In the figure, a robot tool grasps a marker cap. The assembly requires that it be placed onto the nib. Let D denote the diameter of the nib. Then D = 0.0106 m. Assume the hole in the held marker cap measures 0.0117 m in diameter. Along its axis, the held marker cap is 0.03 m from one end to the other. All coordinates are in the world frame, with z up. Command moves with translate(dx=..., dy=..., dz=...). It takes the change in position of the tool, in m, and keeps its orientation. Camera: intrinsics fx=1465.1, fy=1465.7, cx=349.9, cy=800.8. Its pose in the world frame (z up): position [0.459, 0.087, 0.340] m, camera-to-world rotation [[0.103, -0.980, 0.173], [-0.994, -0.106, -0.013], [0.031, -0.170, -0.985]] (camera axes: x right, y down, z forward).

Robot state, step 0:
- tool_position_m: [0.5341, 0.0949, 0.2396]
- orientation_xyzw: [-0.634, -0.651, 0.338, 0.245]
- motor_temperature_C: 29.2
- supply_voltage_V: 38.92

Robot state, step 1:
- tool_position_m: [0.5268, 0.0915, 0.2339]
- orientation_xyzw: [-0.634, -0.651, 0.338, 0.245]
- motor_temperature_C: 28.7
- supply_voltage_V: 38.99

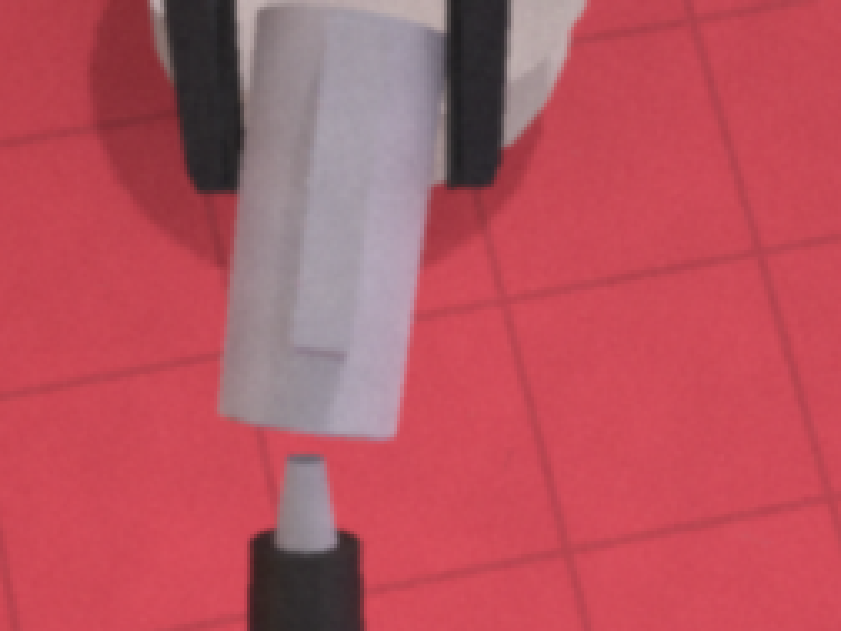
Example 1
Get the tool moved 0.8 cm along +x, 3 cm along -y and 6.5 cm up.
translate(dx=0.0080, dy=-0.0300, dz=0.0650)
